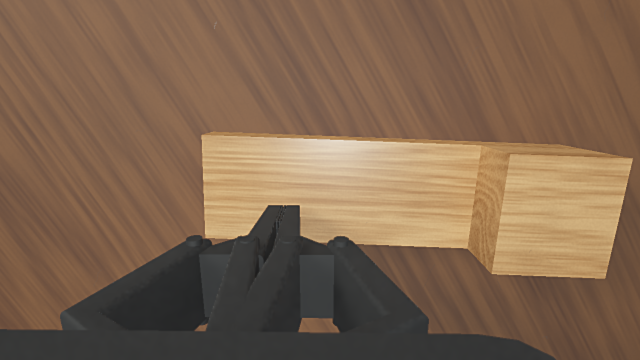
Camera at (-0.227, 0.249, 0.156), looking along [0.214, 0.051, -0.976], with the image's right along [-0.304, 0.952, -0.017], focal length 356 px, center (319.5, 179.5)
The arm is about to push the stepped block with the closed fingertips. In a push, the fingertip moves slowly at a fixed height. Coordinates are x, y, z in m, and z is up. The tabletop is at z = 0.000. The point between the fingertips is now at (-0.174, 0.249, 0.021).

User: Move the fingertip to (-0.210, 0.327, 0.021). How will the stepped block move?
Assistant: It slides along with almost no turn.

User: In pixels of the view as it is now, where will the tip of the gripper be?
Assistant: (503, 204)
